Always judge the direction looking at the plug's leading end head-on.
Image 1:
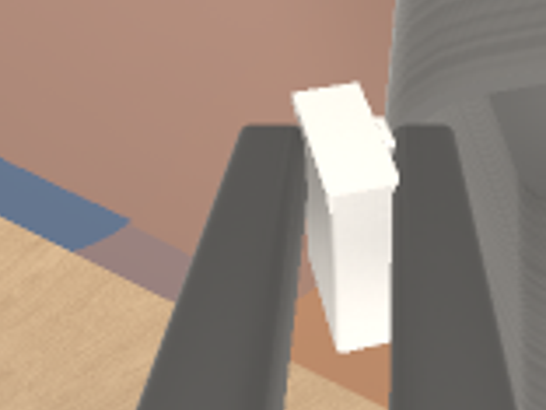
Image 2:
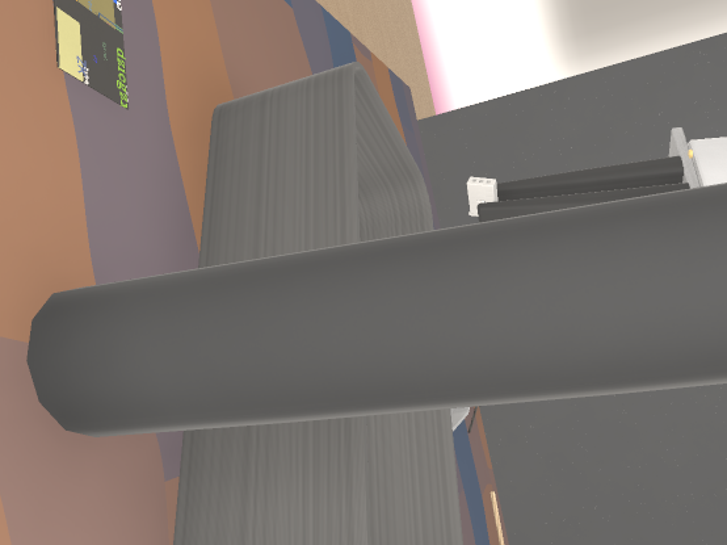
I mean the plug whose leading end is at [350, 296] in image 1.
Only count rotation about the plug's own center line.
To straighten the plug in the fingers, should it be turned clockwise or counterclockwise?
Counterclockwise
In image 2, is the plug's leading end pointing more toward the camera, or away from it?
Toward
